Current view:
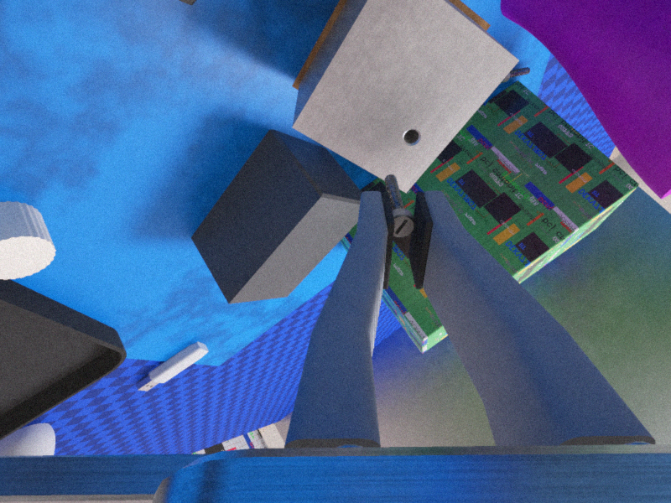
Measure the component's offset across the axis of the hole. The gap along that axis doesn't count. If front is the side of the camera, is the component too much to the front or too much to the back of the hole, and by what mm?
Too much to the back, 8 mm.

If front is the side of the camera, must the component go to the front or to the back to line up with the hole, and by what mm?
To the front, 8 mm.

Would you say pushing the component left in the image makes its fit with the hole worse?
Yes

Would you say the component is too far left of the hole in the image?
Yes

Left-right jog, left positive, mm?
-10 mm
